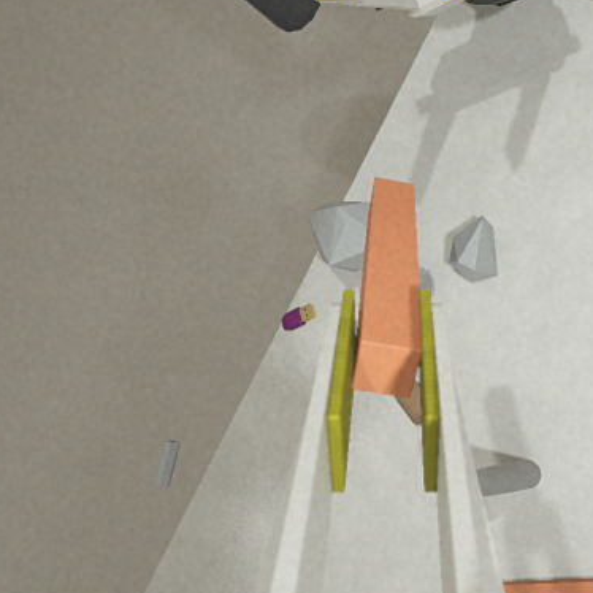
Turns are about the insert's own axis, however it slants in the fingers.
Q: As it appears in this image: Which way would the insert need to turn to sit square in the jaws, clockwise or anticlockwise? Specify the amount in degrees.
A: anticlockwise, 11°

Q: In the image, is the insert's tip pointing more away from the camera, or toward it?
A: away

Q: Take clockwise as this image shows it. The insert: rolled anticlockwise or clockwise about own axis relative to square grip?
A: clockwise
